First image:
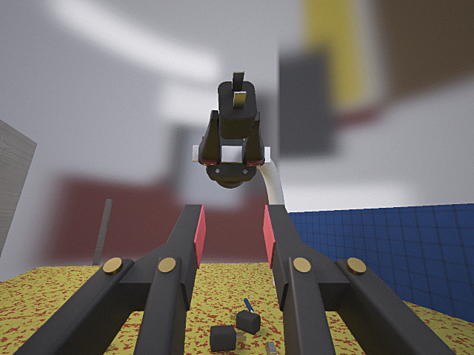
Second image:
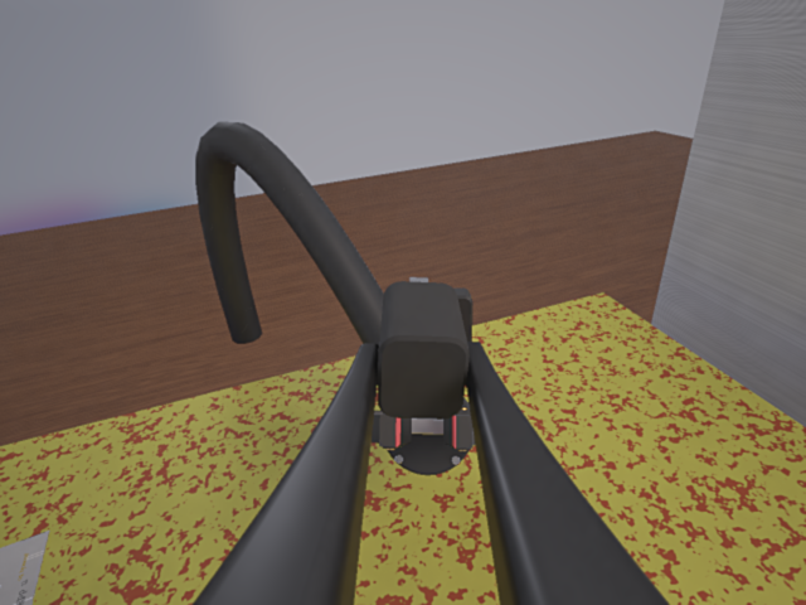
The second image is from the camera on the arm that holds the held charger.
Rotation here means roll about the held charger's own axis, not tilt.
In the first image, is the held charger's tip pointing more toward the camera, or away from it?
Toward

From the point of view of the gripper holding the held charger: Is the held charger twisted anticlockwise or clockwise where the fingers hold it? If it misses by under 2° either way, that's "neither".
Clockwise
